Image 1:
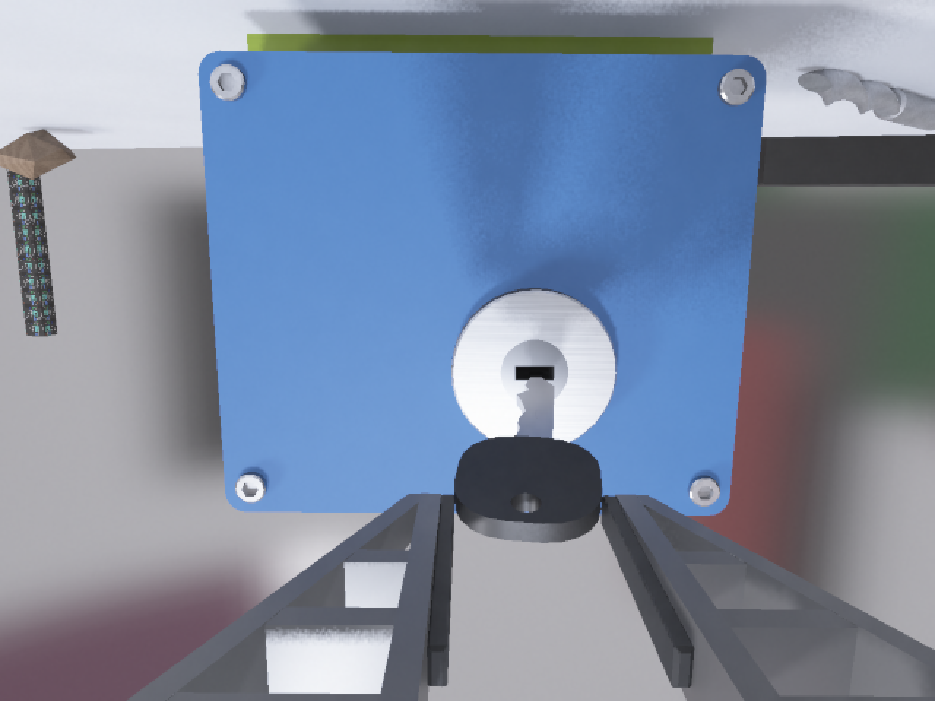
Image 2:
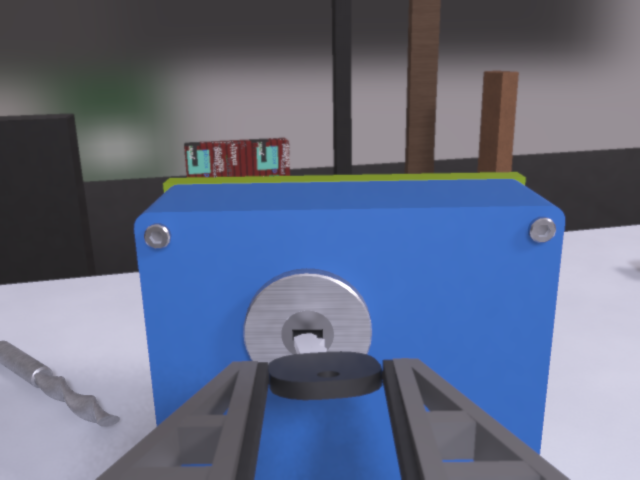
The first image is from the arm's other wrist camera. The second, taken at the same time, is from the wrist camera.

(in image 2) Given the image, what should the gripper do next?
Tilt the held key's back end 6° left and 15° away from the camera, pivoting on its tip. Shift the held key 0.9 mm away from the camera. Then push it straight in.

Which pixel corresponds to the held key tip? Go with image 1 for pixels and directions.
[536, 382]

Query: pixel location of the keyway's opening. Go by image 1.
[534, 373]

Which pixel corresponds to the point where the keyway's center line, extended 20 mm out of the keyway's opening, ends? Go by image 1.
[546, 401]

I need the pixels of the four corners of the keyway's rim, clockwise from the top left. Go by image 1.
[514, 365], [554, 365], [553, 380], [514, 380]

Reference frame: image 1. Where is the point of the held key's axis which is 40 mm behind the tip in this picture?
[524, 528]

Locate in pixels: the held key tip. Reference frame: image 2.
[307, 338]

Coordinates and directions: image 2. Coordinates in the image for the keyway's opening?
[307, 334]

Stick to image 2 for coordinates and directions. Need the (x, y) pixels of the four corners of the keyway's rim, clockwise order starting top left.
[292, 329], [322, 329], [323, 339], [292, 340]

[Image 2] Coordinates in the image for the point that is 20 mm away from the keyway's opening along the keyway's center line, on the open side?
[305, 377]

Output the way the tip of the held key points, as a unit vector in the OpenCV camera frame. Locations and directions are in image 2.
[-0.12, -0.05, 0.99]

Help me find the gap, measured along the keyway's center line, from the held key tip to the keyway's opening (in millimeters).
3.6 mm

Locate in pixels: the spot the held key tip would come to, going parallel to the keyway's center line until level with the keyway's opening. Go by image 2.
[307, 331]

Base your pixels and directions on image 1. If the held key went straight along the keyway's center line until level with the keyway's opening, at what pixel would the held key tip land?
[534, 377]

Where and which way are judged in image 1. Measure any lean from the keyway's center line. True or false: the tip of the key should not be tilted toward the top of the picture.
True
